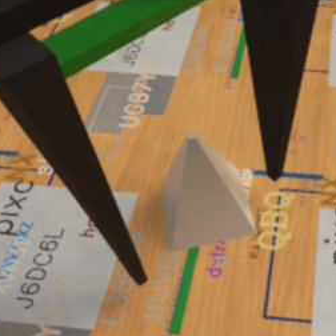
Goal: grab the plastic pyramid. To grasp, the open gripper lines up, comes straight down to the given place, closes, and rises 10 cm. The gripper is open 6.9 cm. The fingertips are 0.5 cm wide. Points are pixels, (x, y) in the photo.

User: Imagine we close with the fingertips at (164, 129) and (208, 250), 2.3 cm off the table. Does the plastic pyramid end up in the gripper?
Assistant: Yes
